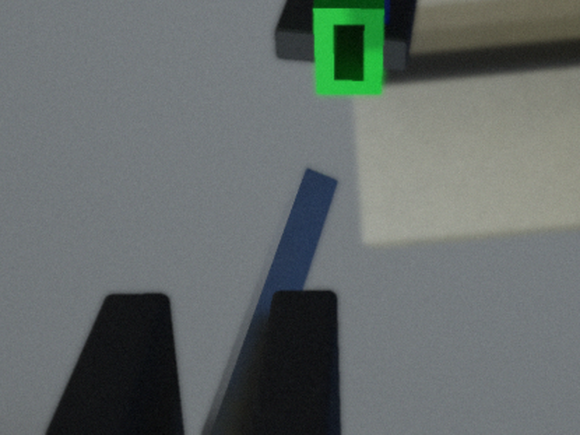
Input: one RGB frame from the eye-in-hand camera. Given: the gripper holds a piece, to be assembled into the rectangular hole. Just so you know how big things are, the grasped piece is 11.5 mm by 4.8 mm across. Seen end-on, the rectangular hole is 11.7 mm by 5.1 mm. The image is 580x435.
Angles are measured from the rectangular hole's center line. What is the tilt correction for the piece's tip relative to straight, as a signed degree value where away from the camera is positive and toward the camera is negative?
+13°
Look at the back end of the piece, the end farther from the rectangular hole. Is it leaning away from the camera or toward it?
Away
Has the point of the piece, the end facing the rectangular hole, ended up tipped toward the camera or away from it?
Toward the camera
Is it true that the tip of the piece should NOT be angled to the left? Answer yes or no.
no
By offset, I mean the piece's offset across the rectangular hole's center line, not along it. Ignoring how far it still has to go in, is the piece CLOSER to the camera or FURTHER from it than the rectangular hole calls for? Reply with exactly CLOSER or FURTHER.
FURTHER
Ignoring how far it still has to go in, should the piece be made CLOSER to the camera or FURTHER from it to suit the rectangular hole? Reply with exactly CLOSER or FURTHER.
CLOSER
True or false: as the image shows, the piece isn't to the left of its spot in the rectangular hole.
False
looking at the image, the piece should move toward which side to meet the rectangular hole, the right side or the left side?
the right side
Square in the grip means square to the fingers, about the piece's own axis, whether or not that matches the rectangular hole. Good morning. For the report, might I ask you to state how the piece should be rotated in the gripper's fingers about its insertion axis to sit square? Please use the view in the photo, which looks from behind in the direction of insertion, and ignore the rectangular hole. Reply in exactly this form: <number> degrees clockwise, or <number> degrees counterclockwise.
20 degrees counterclockwise
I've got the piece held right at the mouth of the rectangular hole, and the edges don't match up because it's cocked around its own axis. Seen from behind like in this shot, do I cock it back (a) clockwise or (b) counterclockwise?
b
